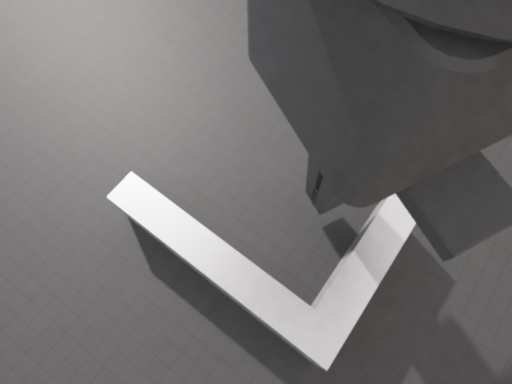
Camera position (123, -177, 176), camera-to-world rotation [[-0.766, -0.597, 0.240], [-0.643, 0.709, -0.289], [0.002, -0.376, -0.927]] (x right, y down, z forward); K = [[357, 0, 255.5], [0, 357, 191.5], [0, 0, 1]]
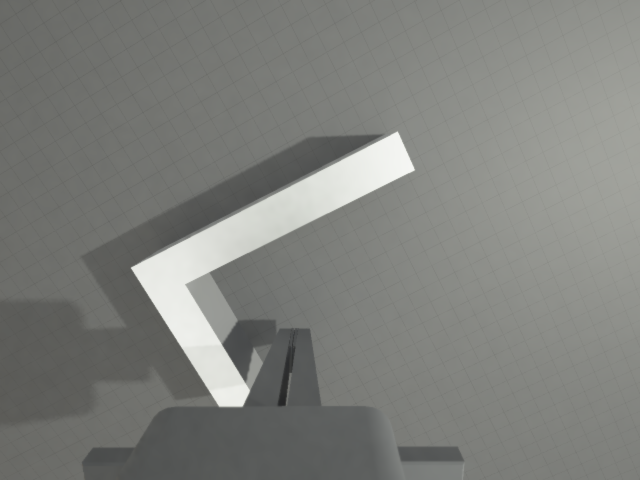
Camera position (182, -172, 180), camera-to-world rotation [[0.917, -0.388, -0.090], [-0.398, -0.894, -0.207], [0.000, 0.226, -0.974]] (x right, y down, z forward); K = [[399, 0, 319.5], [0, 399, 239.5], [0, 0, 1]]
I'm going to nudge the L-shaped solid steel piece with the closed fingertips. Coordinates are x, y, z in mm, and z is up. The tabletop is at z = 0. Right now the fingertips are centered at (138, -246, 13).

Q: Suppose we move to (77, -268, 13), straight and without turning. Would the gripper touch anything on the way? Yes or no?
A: Yes
